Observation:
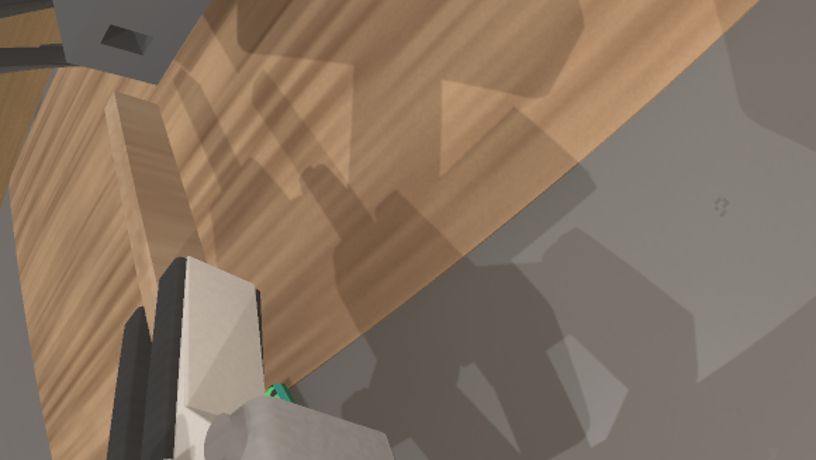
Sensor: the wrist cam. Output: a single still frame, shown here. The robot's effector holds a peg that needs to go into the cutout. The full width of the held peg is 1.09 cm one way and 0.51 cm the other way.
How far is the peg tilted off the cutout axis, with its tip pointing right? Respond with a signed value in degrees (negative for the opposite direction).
3
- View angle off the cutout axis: 34°
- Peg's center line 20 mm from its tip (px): (145, 161)
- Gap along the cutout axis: 12.1 mm
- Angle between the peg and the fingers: 17°
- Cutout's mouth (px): (127, 40)
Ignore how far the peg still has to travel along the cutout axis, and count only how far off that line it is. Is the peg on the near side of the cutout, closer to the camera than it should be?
No
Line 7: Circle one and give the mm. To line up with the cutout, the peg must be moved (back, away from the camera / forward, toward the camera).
Forward, toward the camera, 8.9 mm
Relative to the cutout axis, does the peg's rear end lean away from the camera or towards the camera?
Towards
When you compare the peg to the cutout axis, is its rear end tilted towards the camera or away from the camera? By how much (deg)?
5° towards
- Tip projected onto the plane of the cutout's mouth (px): (120, 75)
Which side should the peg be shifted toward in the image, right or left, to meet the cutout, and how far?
Right, 4.2 mm
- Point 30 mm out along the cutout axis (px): (159, 121)
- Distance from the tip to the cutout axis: 9.9 mm
